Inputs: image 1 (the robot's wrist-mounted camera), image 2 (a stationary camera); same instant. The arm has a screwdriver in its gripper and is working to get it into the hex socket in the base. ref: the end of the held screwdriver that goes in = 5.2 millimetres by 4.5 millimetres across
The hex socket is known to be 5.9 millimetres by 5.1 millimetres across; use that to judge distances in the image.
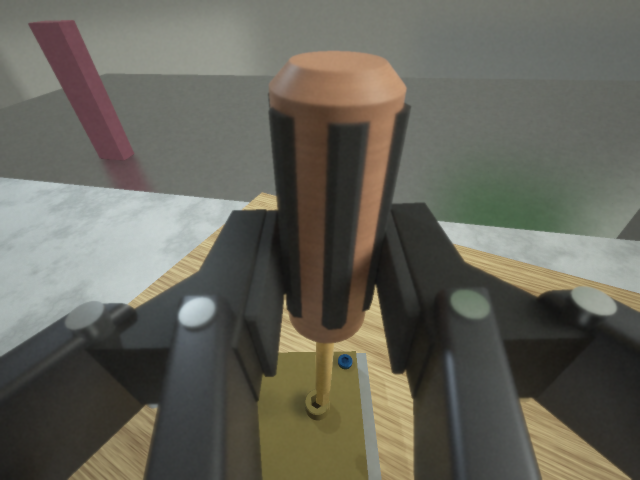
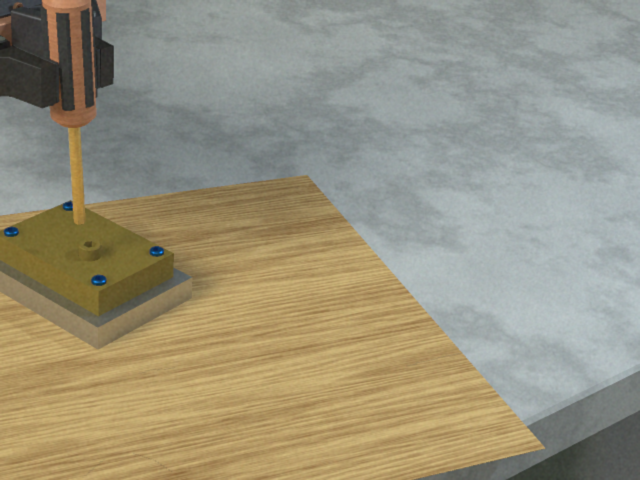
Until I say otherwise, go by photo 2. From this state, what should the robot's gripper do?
Move the screwdriver 4.3 mm right and 1.2 mm toward the camera. Then slide it straight in.
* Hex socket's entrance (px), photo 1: [317, 401]
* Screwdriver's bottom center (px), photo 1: [322, 399]
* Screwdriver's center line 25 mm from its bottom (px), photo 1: [324, 365]
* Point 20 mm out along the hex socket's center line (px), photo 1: [314, 377]
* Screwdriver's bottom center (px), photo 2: [79, 222]
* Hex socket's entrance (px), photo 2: [89, 244]
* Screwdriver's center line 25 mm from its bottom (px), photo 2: [76, 173]
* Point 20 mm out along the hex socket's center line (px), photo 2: [89, 205]
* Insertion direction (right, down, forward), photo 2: [-0.08, 0.86, 0.50]
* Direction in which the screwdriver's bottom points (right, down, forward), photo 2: [-0.05, 0.84, 0.53]
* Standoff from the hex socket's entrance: 10.7 mm
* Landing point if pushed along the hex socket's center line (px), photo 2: [80, 243]
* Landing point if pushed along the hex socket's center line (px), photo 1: [323, 411]
